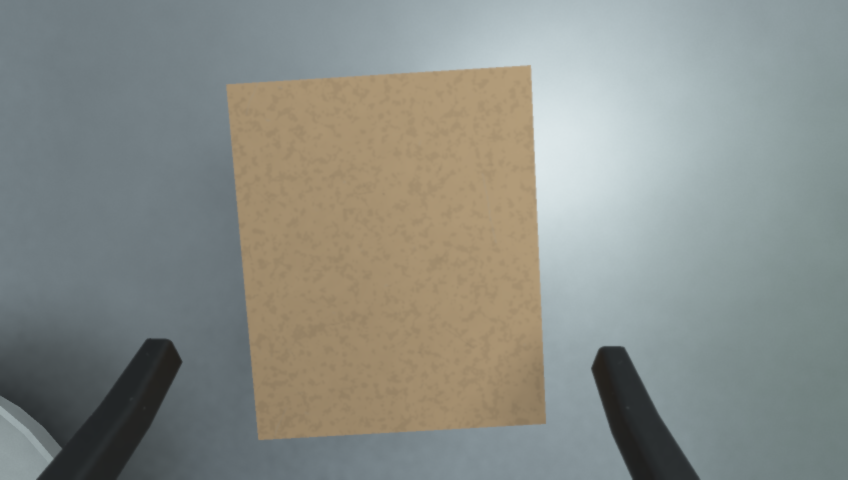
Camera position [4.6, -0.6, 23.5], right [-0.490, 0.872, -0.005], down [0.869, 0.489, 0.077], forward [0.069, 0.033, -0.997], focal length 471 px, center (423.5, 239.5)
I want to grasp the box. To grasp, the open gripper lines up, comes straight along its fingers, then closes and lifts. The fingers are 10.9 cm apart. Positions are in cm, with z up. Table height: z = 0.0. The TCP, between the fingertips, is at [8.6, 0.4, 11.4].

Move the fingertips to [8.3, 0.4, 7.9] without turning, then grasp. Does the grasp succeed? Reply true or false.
true
